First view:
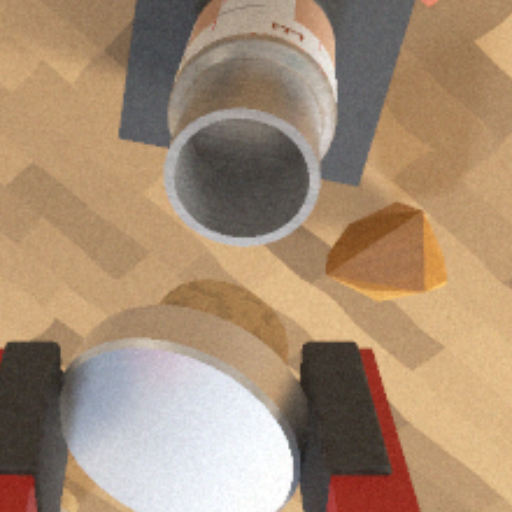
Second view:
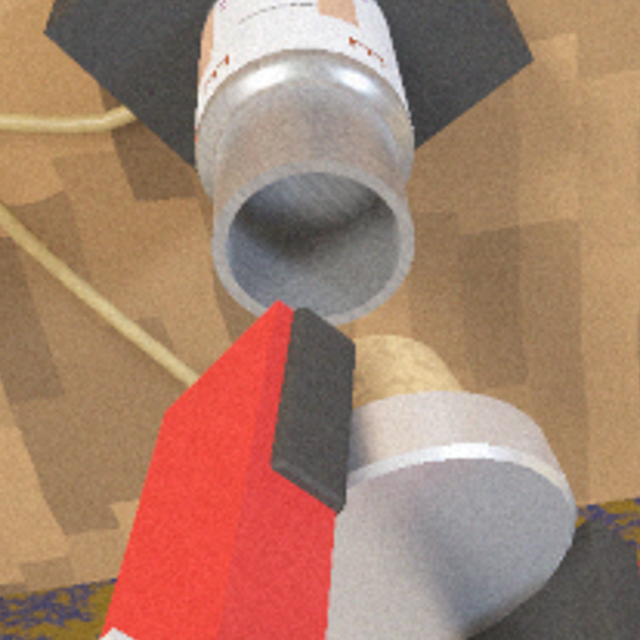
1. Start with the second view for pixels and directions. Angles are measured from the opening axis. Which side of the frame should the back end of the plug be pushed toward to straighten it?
Left
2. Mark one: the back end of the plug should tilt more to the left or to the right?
left
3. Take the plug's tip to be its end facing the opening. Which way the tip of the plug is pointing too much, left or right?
It points too much to the left.
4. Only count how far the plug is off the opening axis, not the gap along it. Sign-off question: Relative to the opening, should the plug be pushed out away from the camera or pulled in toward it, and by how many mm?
Out away from the camera, 4.9 mm
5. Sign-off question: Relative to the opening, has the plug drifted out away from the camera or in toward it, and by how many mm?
In toward the camera, 4.9 mm
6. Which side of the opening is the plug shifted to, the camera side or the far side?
The camera side, 4.9 mm.
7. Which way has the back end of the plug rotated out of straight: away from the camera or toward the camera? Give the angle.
Away from the camera, 6°
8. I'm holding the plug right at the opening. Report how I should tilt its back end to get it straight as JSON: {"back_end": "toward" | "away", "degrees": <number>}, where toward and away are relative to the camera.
{"back_end": "toward", "degrees": 6}
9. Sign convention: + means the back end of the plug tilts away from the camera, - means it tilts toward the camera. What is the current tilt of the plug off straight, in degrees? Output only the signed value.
+6
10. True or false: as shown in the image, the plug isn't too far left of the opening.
True
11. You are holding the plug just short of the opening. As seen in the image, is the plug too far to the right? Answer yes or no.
Yes
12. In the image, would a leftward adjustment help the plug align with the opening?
Yes
